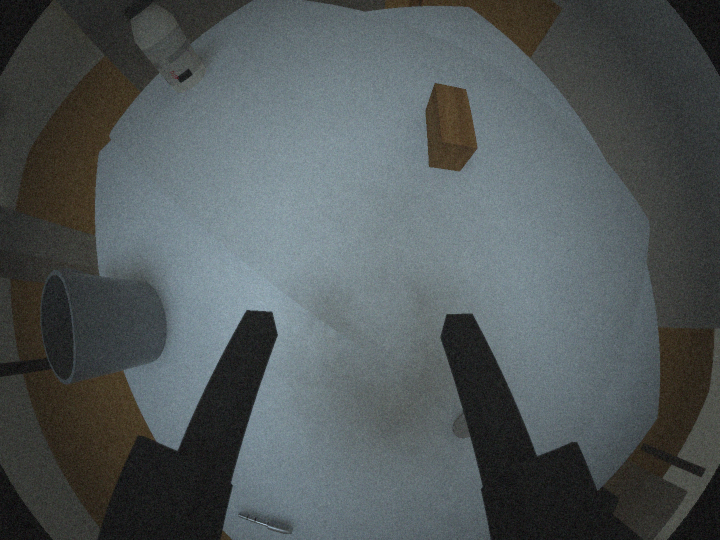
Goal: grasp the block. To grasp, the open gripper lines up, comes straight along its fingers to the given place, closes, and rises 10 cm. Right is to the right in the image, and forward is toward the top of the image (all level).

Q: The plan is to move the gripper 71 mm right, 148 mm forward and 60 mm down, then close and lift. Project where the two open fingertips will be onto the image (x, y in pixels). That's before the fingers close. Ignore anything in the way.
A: (409, 114) and (484, 125)

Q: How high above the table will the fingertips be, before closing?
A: 11 mm

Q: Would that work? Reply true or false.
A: true
